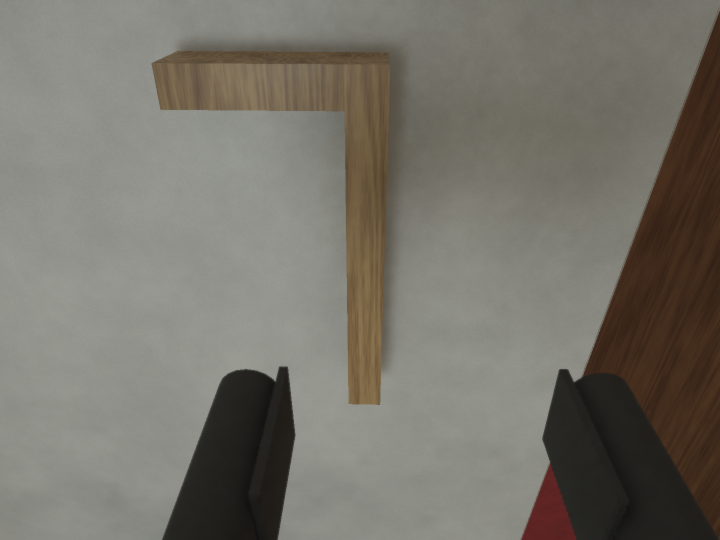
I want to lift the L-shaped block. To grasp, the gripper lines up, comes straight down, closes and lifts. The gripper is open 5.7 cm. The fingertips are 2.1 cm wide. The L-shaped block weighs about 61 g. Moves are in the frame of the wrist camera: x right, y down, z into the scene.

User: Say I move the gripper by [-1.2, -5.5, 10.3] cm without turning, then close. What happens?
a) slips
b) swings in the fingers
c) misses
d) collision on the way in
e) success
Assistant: e

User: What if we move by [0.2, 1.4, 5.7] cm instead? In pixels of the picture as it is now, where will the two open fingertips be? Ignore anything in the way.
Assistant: [321, 400] and [493, 402]

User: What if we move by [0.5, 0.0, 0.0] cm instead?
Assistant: [312, 401] and [570, 404]
